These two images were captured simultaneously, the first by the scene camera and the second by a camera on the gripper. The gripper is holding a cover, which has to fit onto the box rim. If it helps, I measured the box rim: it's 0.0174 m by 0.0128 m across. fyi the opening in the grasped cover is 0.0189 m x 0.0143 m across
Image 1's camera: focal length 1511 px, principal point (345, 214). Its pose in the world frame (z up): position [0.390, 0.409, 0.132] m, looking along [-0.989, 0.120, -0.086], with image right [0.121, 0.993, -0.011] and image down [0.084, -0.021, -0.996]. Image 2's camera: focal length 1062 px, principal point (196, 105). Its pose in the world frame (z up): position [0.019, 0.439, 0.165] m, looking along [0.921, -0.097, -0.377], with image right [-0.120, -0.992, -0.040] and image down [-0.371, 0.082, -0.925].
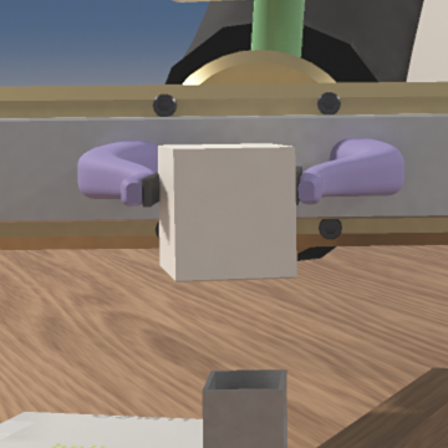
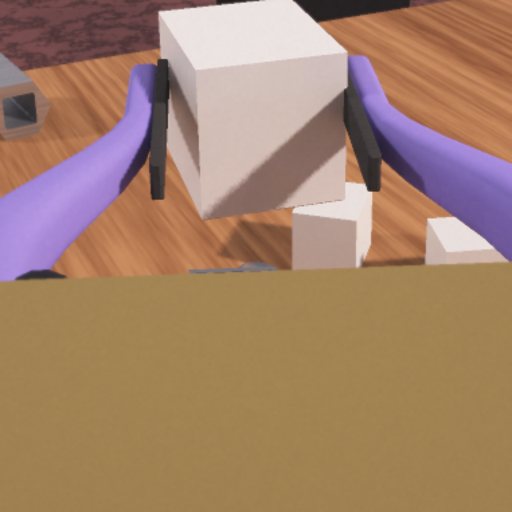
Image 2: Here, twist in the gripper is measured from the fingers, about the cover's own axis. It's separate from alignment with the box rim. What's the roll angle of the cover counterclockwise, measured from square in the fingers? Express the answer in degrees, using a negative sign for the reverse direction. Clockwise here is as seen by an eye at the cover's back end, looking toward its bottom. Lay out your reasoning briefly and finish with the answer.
Across its bottom, its midline runs from (182, 181) to (315, 162)
Square in the fingers, that would run from (181, 174) to (319, 169)
So it's rolled about 12° counterclockwise
Final answer: 12
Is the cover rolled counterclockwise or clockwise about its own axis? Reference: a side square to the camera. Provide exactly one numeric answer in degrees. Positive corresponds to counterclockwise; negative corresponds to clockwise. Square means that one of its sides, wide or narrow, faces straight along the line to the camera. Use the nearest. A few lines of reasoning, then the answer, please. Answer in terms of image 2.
Across its bottom, its midline runs from (182, 181) to (315, 162)
Square to the camera, that would run from (181, 173) to (319, 170)
So it's rolled about 15° counterclockwise
Final answer: 15
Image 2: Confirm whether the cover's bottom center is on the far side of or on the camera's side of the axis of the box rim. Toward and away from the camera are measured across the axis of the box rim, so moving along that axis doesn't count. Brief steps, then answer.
Image 2: bottom at (250, 171), box rim at (234, 300)
Image 1: bottom at (225, 272), box rim at (245, 379)
Let g be the gap along the axis, d the offset away from image 2's camera, and s the offset to the right in image 2
s ≈ 2.6 mm
In image 2 it looks 17.2 mm out along the axis: 0.84 g + 0.54 d - 0.01 s = 17.2
In image 1 it looks 17.2 mm out along the axis: 0.98 g - 0.19 d + 0.02 s = 17.2
Solving: g = 18.2 mm, d = 3.6 mm
Final answer: Far side
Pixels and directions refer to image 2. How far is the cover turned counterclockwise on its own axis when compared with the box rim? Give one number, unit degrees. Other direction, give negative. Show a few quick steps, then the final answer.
Across its bottom, its midline runs from (182, 181) to (315, 162)
Matched to the box rim, that would run from (181, 174) to (319, 169)
So it's rolled about 12° counterclockwise
Final answer: 12
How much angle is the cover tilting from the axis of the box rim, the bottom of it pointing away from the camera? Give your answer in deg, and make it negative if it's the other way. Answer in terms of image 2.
1
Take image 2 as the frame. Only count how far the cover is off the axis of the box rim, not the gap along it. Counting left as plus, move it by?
2.6 mm
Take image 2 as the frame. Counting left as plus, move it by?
2.6 mm
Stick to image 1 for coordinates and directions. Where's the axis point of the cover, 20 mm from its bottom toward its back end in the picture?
(223, 148)
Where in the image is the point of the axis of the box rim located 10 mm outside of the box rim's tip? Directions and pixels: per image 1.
(244, 319)
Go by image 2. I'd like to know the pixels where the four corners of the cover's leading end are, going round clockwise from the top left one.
(165, 146), (290, 129), (345, 201), (202, 222)
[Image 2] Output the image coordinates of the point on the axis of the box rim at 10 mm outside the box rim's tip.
(232, 237)
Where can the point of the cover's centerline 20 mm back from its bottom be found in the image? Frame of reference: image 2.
(247, 33)
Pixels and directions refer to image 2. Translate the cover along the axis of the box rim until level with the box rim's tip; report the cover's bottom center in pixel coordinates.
(252, 286)
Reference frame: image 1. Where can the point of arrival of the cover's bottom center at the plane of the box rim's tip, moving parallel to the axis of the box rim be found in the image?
(227, 384)
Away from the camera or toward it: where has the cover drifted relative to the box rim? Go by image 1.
Toward it
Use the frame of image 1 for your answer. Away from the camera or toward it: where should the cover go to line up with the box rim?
Away from it
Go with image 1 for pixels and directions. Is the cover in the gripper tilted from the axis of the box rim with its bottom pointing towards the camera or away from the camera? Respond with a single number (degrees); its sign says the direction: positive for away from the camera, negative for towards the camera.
-1
